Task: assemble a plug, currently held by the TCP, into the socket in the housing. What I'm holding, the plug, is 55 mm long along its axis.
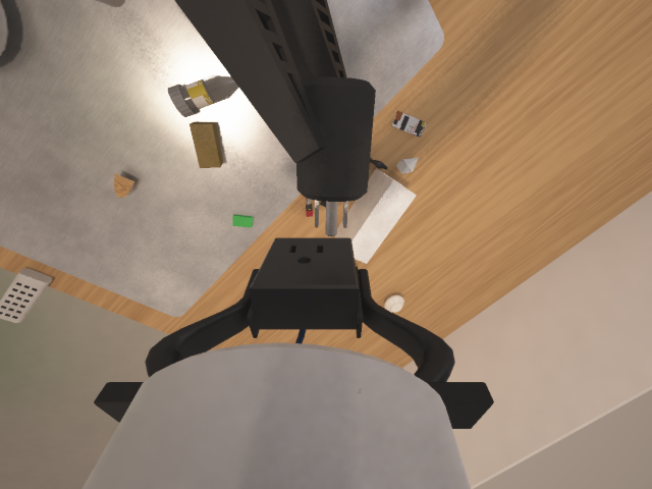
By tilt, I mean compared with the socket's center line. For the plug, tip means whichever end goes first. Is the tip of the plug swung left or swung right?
It's swung left.

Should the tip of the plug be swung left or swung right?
It should be swung right.

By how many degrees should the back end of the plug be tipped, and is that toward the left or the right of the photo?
2°, toward the left.

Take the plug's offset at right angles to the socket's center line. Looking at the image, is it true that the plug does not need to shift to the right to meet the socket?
Yes

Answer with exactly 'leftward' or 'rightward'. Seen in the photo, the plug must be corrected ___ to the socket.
leftward
